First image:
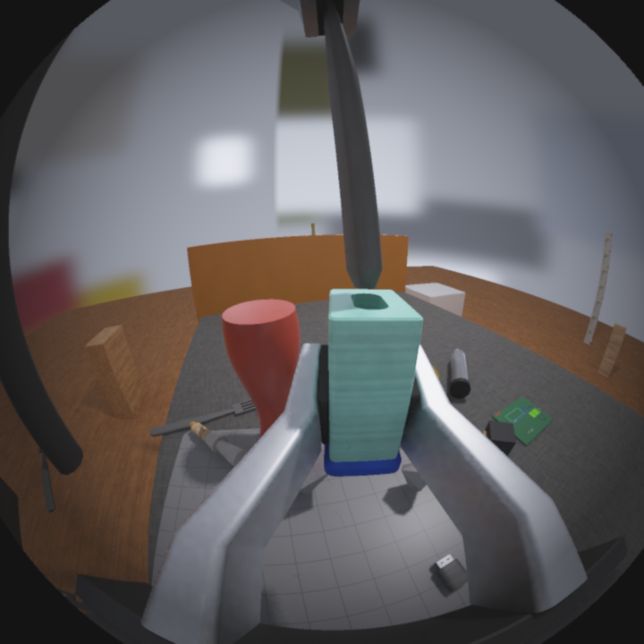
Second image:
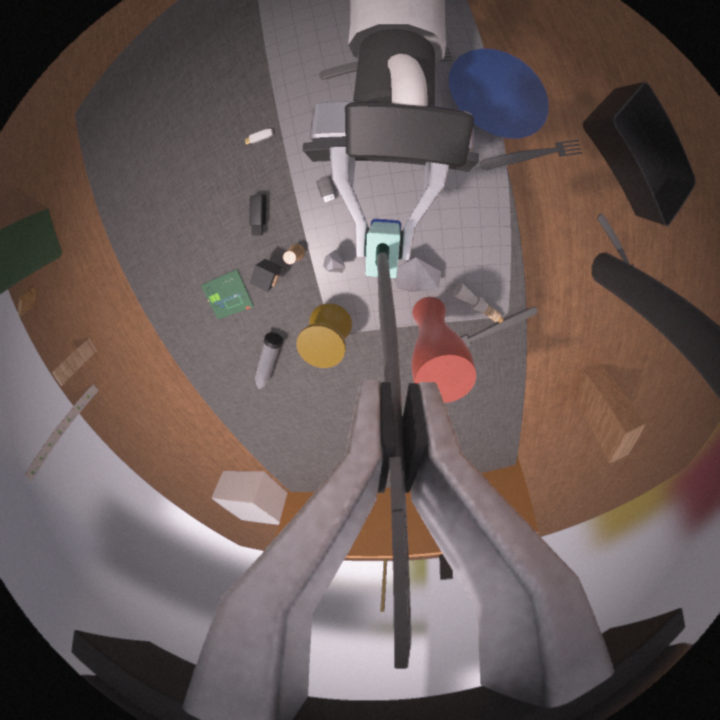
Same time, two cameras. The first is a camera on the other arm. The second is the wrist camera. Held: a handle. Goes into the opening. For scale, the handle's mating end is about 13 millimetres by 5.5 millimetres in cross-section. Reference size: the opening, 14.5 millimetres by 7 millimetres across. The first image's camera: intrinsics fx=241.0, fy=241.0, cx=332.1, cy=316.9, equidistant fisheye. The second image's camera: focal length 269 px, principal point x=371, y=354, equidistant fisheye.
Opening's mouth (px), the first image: x=368, y=300
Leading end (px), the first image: x=364, y=287
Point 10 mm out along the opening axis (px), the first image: x=369, y=253
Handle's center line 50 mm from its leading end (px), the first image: x=343, y=92
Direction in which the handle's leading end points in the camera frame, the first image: [0.08, 0.97, 0.23]
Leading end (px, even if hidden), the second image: x=383, y=261
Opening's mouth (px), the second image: x=382, y=255
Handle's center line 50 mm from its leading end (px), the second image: x=387, y=316
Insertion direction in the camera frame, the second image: [0.08, -0.61, 0.79]
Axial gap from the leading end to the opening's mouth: 2 mm
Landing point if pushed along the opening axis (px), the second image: x=383, y=260
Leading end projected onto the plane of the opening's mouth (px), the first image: x=364, y=297
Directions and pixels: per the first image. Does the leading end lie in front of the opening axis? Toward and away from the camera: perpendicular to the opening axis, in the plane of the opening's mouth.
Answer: No
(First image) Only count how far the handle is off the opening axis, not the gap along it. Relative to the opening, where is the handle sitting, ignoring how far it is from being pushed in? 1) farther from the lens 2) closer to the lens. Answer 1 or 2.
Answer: 1
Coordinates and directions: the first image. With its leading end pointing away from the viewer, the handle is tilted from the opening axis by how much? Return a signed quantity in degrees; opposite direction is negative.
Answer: -4.3
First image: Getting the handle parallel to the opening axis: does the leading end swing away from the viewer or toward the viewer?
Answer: Away
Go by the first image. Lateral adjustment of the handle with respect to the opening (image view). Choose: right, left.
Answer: Right
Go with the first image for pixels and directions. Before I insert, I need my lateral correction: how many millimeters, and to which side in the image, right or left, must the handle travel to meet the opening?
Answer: 1 mm, right
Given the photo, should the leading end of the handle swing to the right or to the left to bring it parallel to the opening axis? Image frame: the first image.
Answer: Left
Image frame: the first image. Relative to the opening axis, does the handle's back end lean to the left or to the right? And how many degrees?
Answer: Left, 5.5 degrees
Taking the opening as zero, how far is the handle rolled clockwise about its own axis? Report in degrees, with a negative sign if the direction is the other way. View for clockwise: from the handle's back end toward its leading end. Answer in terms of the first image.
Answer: -11.1
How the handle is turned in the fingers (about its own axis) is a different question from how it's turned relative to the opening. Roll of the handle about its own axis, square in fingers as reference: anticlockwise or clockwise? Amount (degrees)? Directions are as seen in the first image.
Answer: Anticlockwise, 11.3 degrees
